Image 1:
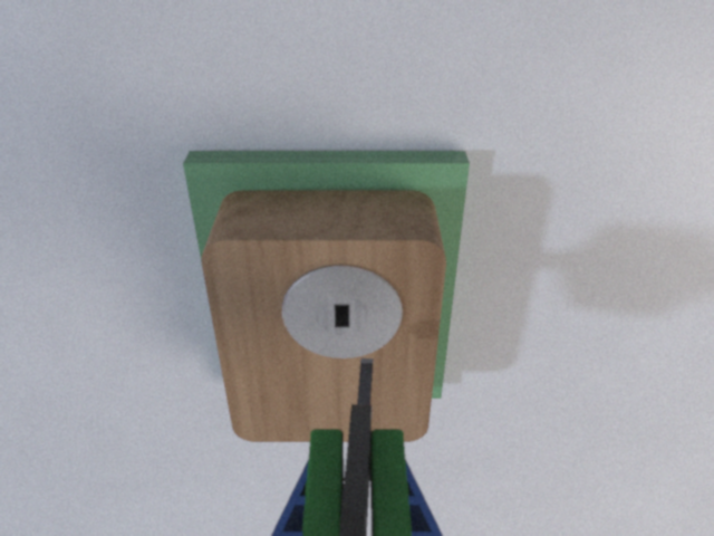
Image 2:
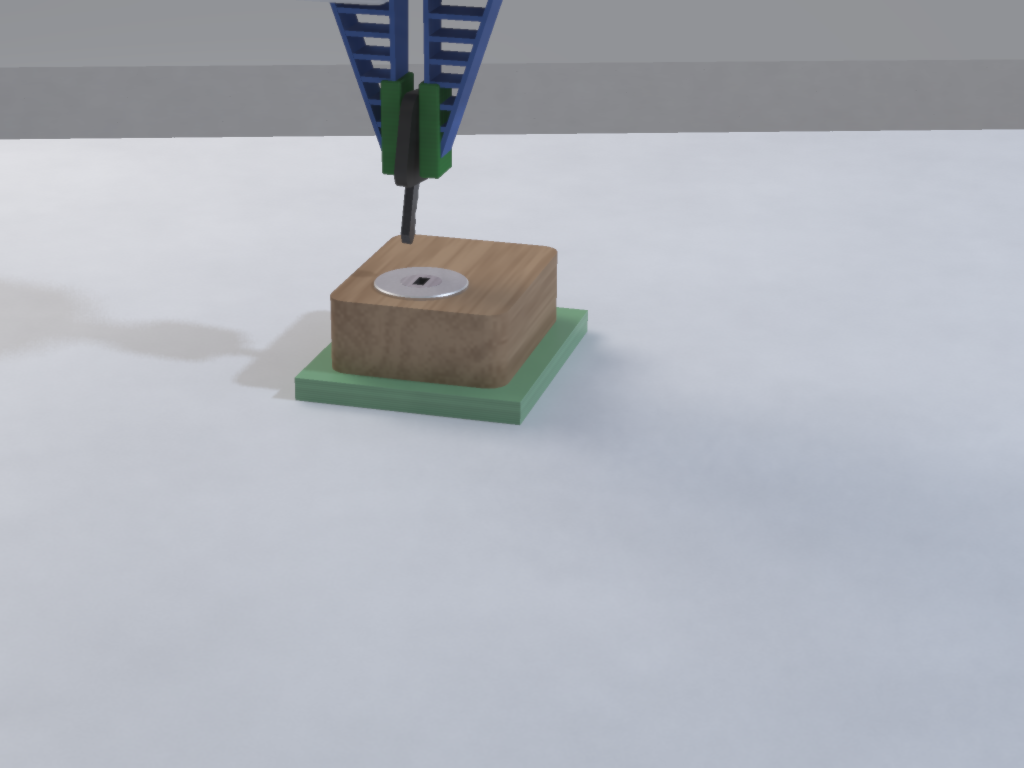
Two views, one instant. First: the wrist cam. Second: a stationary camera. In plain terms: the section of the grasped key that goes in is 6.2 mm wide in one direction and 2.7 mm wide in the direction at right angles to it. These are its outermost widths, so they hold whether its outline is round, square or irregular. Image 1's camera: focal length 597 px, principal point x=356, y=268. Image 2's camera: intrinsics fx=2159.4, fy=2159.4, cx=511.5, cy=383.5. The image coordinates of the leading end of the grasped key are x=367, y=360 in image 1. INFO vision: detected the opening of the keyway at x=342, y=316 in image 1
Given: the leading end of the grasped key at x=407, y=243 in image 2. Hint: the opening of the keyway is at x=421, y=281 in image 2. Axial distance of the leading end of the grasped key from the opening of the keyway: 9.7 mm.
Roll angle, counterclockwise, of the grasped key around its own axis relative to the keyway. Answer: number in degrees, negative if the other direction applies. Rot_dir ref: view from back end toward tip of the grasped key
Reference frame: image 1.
0
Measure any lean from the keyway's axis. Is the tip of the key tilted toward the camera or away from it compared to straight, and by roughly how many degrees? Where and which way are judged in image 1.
Toward the camera, 7°
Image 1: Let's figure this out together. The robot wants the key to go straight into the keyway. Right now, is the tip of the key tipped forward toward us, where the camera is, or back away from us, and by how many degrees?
Forward toward us, 7 degrees.
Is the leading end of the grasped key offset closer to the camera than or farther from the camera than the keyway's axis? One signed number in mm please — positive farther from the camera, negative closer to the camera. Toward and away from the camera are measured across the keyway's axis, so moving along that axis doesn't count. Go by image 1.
4.6
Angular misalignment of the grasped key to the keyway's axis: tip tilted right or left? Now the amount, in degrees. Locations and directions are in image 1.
4° right
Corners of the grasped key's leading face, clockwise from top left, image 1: x=361, y=357, x=373, y=358, x=373, y=363, x=361, y=363
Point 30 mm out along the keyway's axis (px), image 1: x=338, y=419
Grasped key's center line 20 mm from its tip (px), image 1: x=361, y=441
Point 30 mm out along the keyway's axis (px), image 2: x=420, y=181
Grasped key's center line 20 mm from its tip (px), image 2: x=413, y=175
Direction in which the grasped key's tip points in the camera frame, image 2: [-0.11, 0.96, 0.27]
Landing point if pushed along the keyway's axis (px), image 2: x=407, y=274
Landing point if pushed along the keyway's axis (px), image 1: x=366, y=331
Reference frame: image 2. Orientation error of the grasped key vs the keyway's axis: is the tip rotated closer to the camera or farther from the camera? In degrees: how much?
5° closer
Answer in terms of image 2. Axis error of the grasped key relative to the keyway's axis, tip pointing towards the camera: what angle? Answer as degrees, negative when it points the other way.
5
